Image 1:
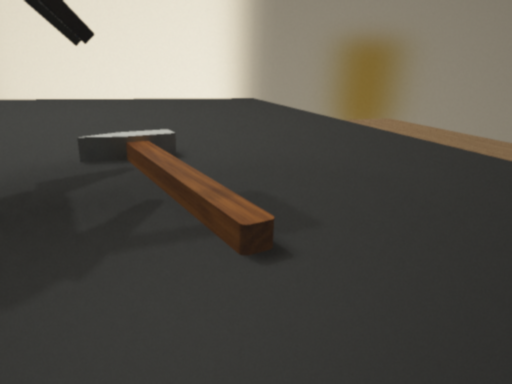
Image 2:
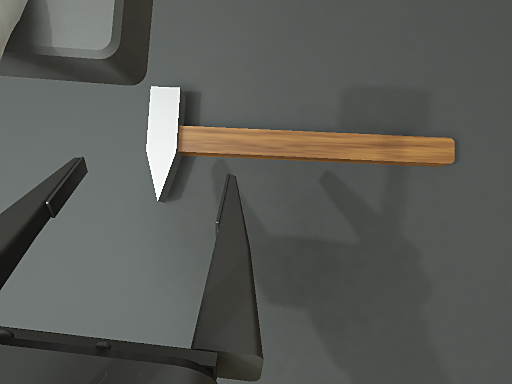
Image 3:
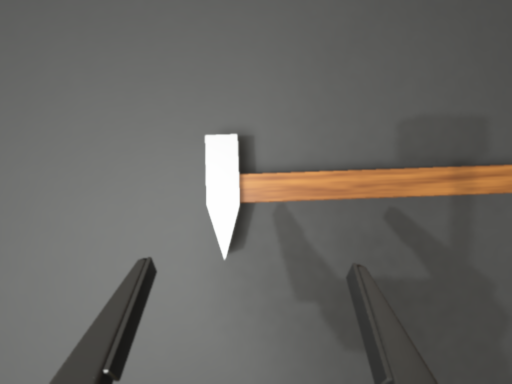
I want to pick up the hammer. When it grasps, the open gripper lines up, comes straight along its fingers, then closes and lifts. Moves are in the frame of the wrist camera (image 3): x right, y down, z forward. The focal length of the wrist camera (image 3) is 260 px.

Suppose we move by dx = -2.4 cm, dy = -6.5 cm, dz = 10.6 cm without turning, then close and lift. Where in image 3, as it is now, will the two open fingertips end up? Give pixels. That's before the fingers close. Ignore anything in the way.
[174, 153] and [276, 156]

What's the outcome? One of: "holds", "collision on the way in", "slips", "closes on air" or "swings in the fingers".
holds
